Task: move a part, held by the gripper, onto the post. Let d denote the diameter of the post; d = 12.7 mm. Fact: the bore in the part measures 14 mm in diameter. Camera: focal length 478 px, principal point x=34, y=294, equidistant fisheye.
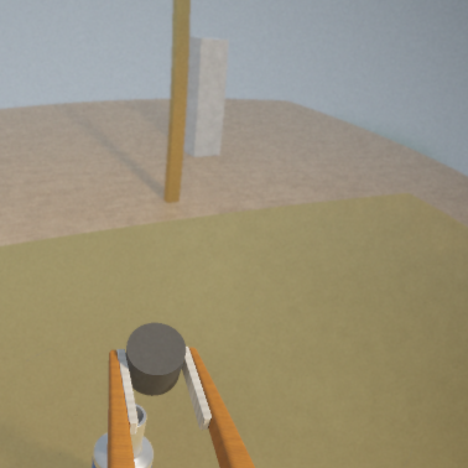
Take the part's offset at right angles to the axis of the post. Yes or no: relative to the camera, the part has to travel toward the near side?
No

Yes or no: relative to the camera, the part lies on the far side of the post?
No

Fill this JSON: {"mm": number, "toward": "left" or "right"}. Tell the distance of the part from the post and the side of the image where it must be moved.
{"mm": 5.5, "toward": "left"}

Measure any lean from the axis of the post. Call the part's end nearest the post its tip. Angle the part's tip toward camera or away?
toward

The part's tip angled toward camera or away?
away

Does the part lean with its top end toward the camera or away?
toward
